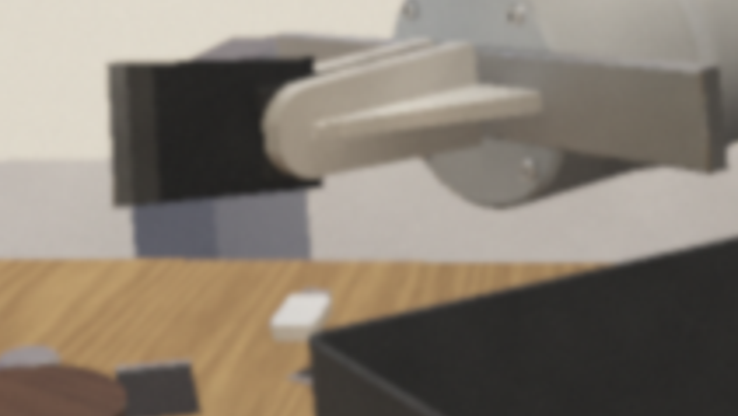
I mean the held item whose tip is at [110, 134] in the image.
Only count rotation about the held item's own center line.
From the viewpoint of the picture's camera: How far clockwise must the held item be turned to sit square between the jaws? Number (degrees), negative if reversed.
8

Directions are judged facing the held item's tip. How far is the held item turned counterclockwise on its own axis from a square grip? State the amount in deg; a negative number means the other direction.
8
